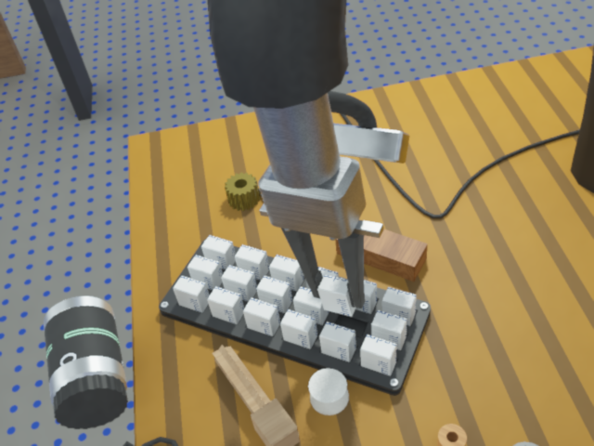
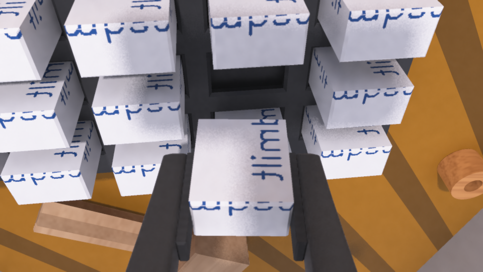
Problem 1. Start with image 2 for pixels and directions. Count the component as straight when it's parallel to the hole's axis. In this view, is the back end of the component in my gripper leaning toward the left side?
Yes

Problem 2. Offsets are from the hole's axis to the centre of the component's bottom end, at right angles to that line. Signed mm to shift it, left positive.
-5.3 mm

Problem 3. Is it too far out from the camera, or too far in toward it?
Too far out from the camera, 1.9 mm.
